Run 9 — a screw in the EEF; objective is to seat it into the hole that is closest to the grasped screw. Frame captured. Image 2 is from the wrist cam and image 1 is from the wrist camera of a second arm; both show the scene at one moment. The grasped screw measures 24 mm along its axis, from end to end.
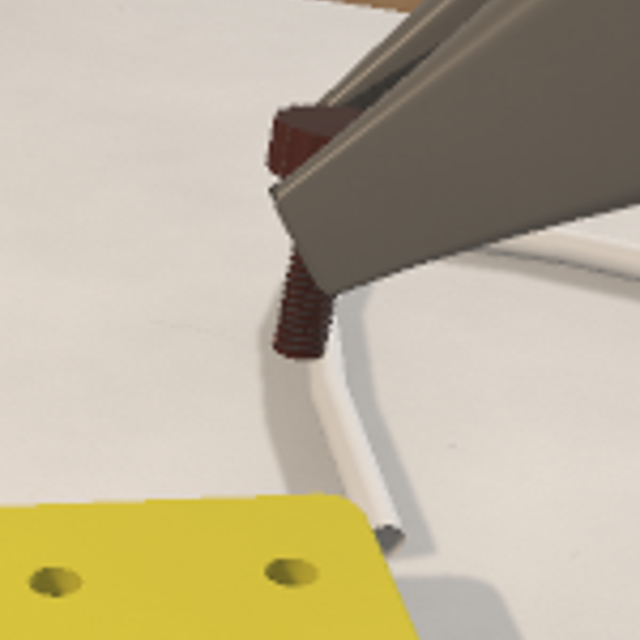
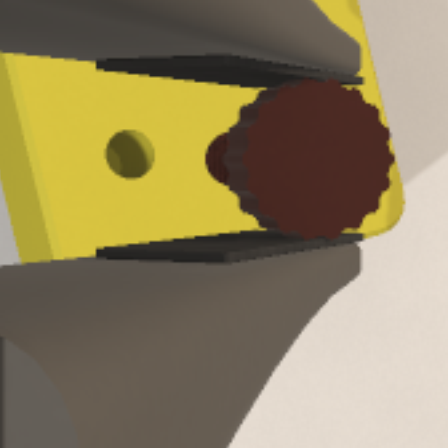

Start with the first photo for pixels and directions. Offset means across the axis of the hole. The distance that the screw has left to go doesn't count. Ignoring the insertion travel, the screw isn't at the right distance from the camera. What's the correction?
Bring it closer to the camera.

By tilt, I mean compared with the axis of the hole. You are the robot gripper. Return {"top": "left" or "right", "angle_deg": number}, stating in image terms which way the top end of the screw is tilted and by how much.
{"top": "right", "angle_deg": 4}

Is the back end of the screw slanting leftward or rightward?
It slants rightward.

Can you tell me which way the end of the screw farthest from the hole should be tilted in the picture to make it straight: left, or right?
Left

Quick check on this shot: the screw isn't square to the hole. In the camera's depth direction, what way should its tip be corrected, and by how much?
Away from the camera, 7°

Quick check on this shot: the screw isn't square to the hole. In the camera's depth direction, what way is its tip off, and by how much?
Toward the camera, 7°

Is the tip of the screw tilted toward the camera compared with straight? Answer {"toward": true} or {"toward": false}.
{"toward": true}

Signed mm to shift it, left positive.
-2.4 mm

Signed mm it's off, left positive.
2.4 mm
